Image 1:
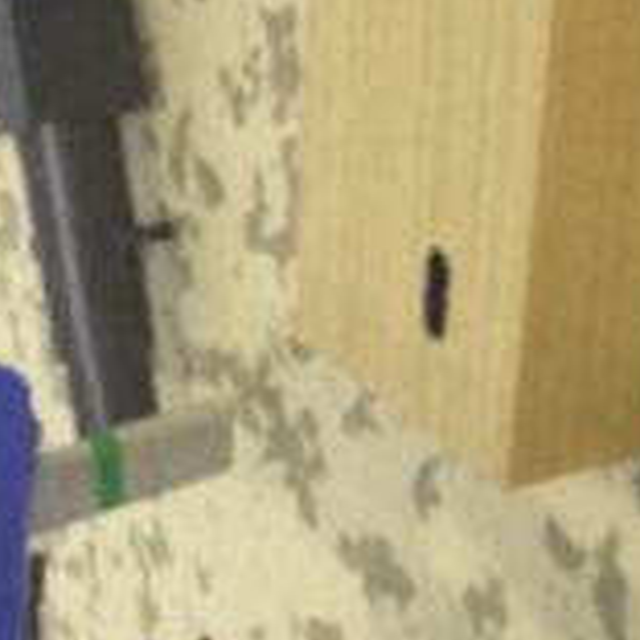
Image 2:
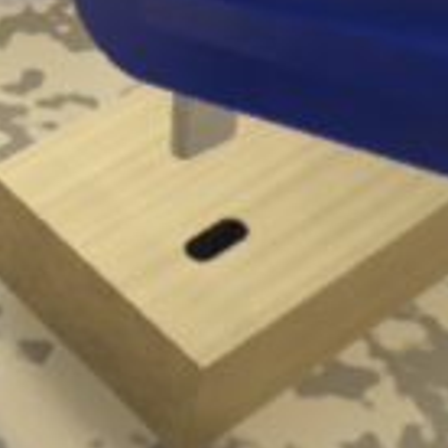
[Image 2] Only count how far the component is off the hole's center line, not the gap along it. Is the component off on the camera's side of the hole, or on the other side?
the camera's side
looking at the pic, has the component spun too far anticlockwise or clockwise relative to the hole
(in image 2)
clockwise
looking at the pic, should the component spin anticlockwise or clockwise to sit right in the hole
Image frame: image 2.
anticlockwise
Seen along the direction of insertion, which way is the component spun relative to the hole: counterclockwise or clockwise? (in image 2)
It's spun clockwise.
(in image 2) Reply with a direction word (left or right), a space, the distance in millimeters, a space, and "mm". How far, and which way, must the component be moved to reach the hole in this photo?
right 2.5 mm
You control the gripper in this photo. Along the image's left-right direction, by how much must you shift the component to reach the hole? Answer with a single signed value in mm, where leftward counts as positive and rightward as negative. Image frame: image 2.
-2.5 mm
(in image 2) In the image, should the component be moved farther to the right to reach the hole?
Yes
